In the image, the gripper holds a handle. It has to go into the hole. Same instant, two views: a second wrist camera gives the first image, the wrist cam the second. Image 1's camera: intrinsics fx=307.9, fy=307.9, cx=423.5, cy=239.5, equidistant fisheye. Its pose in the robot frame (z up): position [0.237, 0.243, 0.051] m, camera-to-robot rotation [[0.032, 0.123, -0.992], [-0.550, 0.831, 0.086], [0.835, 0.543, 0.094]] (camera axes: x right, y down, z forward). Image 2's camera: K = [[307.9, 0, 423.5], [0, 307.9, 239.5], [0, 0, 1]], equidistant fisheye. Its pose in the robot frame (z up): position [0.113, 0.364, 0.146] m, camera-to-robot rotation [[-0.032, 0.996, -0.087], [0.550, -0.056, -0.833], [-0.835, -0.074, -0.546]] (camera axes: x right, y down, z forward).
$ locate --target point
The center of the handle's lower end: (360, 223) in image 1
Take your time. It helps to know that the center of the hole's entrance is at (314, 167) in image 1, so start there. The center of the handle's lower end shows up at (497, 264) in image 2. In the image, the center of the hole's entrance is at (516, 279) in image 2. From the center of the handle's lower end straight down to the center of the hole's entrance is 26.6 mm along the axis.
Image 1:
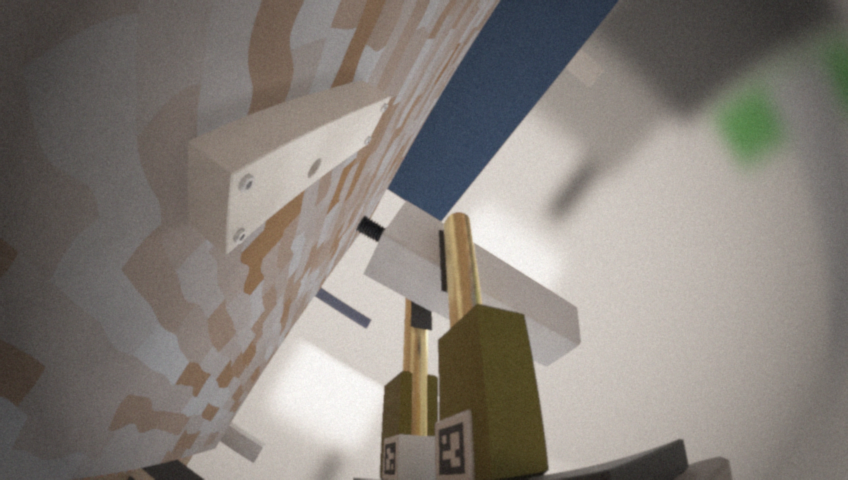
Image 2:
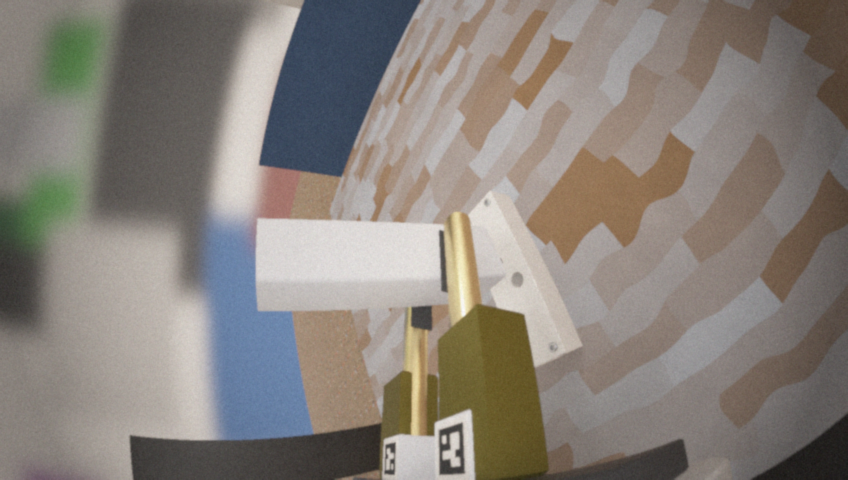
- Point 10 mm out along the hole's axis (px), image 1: (334, 180)
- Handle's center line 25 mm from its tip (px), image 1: (412, 253)
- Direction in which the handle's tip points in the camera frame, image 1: [-0.87, -0.50, -0.05]
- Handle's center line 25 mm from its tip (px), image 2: (455, 265)
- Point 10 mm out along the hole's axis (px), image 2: (505, 280)
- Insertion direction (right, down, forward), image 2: [0.83, 0.07, 0.55]
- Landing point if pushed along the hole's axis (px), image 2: (530, 265)
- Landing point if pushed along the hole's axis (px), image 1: (309, 189)

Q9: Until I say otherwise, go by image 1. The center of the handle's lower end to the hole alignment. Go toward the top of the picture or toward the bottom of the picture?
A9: Up

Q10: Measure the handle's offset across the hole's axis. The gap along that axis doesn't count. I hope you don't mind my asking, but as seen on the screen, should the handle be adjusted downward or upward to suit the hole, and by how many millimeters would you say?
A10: Upward, 8.5 mm

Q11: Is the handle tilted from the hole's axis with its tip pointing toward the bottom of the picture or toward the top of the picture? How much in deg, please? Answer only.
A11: 3.0° down

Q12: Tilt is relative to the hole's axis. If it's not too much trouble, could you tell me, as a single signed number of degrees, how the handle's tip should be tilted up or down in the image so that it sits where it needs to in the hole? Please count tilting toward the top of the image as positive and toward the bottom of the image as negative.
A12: +3.0°

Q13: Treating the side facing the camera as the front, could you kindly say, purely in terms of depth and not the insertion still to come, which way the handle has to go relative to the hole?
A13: Toward the front

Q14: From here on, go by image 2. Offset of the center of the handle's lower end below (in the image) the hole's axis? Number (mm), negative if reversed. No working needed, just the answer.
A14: -8.0

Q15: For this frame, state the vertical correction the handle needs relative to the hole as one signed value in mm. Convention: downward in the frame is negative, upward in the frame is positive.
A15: -8.0 mm

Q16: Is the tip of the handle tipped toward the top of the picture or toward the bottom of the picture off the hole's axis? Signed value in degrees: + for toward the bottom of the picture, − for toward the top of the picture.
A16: -2.4

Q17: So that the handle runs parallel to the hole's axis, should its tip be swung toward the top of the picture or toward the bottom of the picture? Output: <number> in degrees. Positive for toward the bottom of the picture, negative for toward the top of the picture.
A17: 2.4
